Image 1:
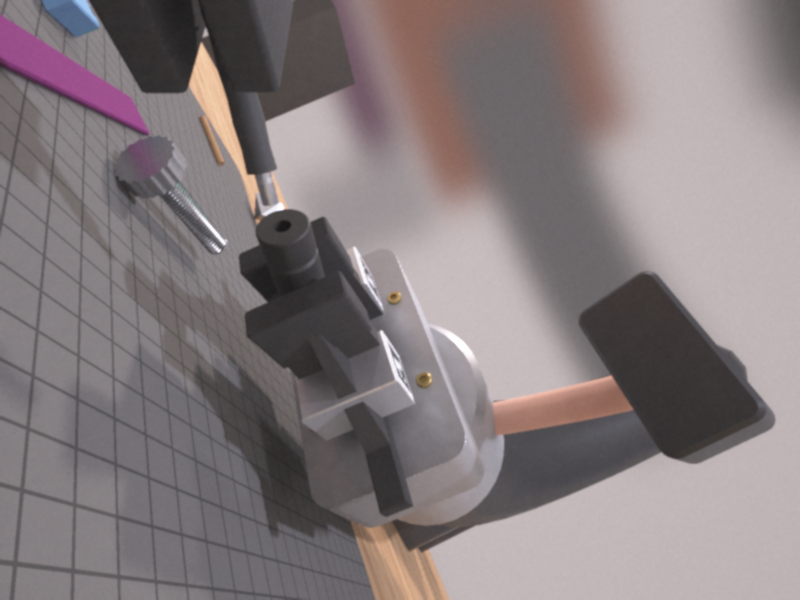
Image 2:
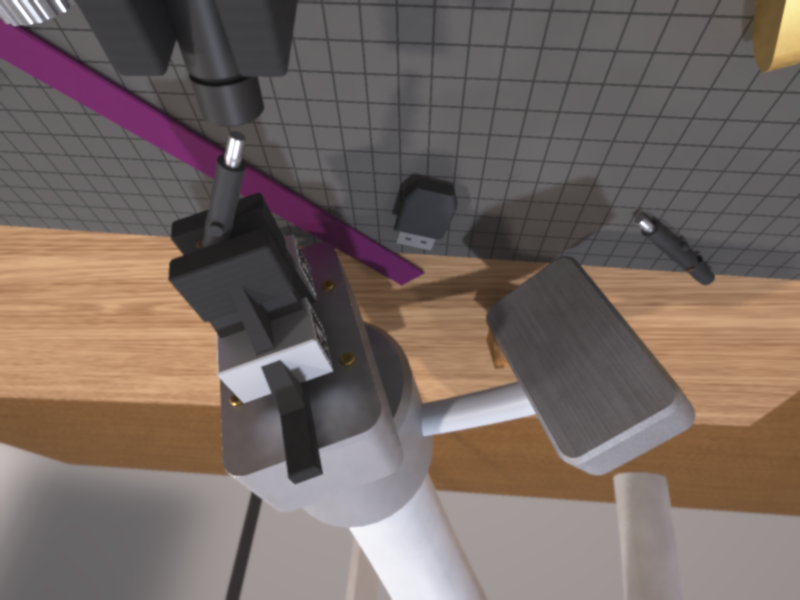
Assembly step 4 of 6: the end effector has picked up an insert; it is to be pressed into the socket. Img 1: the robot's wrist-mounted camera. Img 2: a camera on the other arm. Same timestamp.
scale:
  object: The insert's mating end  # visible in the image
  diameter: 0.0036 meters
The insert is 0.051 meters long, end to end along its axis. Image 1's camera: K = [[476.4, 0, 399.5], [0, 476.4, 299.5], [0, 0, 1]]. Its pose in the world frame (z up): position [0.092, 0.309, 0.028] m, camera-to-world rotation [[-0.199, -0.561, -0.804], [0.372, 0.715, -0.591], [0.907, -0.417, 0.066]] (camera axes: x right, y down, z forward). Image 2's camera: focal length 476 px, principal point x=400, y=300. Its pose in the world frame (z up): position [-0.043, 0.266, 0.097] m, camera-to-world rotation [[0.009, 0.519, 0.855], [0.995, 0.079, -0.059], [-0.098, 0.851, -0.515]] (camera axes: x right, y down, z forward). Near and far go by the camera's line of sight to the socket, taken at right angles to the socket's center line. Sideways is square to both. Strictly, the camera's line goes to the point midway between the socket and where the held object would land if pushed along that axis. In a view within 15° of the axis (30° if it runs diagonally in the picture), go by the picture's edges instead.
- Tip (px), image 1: x=270, y=203
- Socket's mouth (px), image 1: x=282, y=226
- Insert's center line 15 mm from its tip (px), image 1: x=251, y=132
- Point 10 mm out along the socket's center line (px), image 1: x=270, y=190
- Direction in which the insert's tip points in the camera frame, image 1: [0.13, 0.87, 0.47]
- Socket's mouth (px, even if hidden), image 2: x=233, y=111
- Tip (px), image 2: x=237, y=135
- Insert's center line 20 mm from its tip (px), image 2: x=223, y=205
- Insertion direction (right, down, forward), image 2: [0.01, -0.65, -0.76]
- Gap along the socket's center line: 6 mm
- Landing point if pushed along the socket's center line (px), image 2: x=230, y=109
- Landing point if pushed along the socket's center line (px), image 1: x=277, y=224
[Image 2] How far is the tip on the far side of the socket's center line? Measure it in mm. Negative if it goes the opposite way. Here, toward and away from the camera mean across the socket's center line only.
1
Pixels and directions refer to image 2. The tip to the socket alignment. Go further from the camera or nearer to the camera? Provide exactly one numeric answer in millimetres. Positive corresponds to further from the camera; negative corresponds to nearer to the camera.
-1
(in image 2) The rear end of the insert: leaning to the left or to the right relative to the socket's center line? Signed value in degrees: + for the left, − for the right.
23
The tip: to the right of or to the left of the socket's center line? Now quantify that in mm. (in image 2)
1 mm left
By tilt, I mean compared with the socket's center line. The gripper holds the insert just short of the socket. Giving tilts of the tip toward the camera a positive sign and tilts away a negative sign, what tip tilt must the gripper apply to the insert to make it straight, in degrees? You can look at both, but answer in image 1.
-23°
